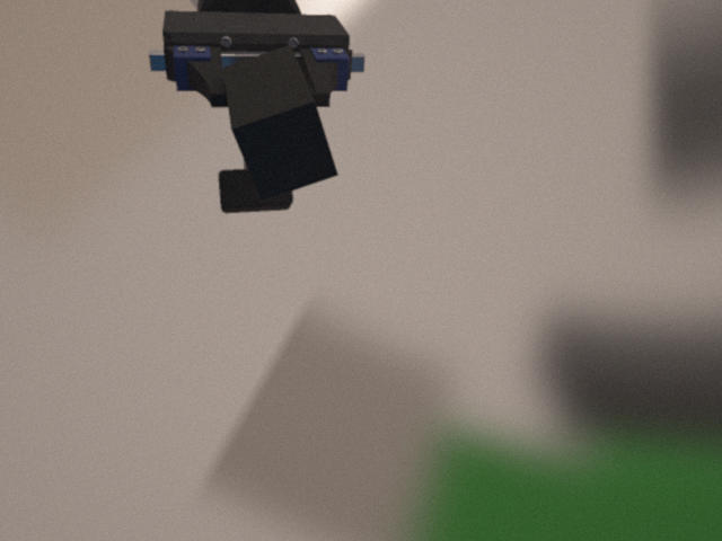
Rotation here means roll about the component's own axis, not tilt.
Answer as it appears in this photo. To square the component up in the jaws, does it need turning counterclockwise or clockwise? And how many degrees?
18.9° clockwise
